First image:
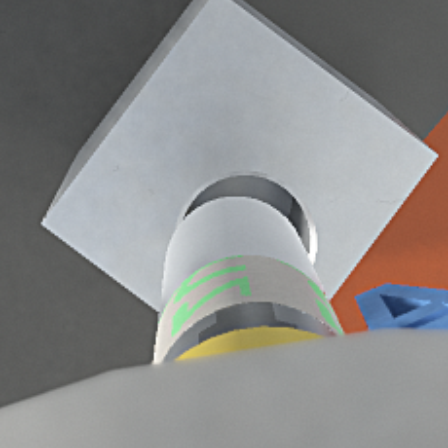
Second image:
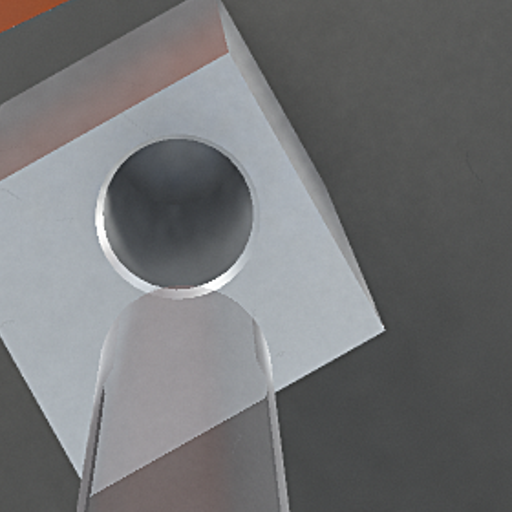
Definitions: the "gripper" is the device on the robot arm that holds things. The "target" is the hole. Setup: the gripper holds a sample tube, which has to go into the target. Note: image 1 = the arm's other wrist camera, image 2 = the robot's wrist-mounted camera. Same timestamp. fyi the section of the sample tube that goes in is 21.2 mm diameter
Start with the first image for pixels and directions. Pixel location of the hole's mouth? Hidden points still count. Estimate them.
[245, 242]

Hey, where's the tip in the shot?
[235, 266]

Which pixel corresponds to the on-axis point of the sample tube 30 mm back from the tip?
[244, 324]

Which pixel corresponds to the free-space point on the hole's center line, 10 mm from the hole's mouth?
[248, 258]

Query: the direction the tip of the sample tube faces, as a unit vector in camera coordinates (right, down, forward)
[0.00, 0.06, 1.00]

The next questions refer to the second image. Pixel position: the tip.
[185, 363]

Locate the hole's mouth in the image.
[178, 216]

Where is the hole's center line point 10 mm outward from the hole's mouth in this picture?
[178, 243]

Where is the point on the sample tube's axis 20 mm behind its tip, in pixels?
[183, 476]

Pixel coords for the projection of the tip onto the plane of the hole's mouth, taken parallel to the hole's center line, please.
[182, 254]

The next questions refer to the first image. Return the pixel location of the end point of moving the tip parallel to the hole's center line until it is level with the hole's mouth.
[228, 213]

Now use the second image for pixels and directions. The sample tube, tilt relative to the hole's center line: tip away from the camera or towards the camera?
Towards

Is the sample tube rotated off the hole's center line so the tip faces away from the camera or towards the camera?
Towards

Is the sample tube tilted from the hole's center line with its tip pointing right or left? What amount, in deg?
Right, 1°

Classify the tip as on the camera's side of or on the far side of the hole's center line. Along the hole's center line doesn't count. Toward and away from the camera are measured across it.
Far side

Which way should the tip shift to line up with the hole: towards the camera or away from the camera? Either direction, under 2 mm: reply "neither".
Towards

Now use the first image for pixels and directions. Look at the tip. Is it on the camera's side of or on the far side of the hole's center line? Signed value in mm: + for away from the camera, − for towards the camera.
-5.6

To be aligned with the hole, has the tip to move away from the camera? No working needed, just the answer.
Yes
